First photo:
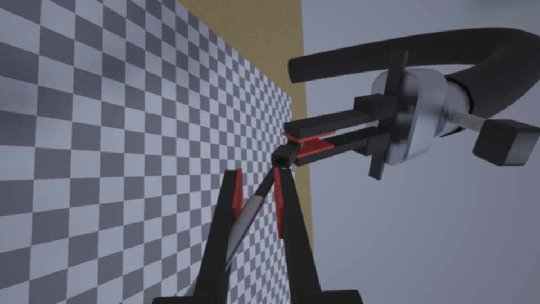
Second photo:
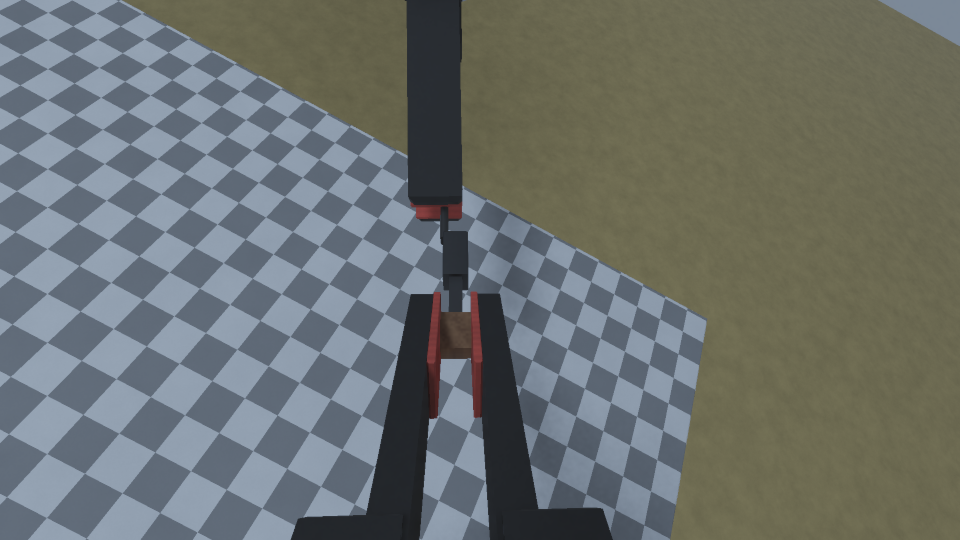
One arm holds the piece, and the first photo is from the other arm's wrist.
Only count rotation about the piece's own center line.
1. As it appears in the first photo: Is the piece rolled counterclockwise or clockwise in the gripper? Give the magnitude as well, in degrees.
0 deg
